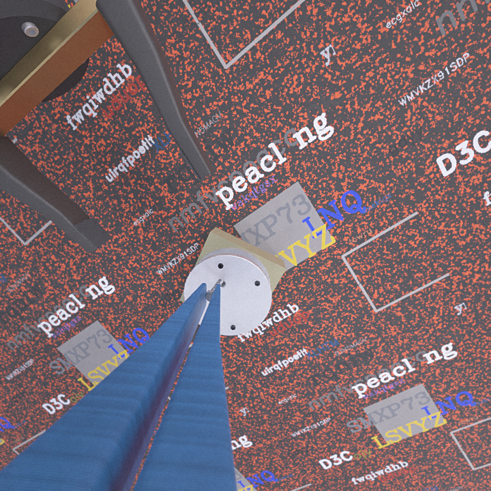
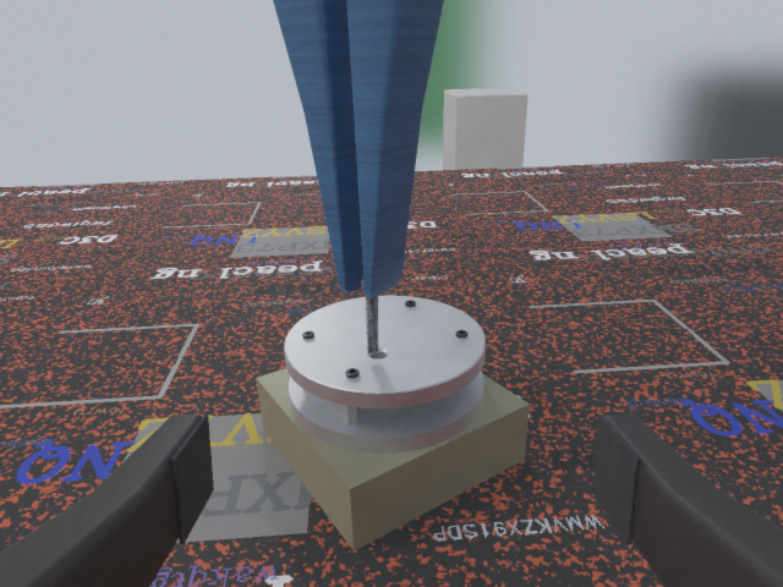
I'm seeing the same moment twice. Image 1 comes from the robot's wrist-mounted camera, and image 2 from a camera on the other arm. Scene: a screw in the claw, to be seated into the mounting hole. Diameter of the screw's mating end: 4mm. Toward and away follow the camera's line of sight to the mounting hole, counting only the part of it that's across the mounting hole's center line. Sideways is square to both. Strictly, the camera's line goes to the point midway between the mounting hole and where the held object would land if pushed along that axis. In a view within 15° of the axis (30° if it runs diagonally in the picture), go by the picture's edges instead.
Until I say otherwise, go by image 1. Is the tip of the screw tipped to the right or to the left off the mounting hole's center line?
right
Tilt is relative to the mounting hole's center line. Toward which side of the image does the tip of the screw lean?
Right
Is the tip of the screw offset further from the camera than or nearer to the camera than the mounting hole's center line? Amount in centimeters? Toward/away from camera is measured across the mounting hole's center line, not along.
nearer, 0.3 cm
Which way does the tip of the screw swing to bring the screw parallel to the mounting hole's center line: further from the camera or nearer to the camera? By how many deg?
nearer, 1°
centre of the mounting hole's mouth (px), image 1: [221, 284]
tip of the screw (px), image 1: [220, 281]
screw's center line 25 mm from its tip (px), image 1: [210, 296]
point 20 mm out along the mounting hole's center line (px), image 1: [215, 297]
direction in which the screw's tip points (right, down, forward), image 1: [0.13, -0.19, 0.97]
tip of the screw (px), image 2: [372, 351]
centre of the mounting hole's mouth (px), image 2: [378, 353]
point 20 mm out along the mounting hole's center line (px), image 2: [376, 295]
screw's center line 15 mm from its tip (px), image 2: [371, 308]
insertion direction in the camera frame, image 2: [0.02, 0.91, 0.41]
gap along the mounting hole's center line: 0.2 cm
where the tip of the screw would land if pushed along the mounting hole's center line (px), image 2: [372, 358]
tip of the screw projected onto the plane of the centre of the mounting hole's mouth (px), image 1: [221, 279]
